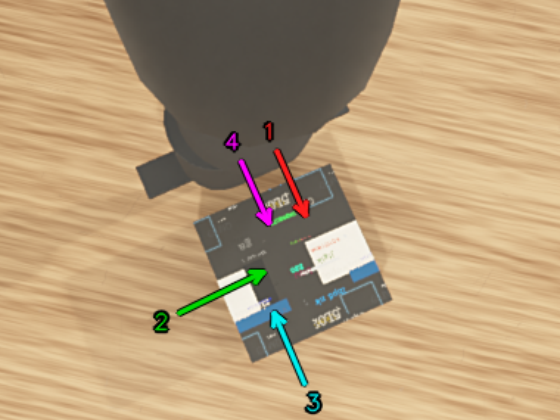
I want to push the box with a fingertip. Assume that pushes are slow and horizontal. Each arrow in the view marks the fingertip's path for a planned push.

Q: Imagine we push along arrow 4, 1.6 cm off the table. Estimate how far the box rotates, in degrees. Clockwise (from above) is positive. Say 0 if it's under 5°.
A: 0
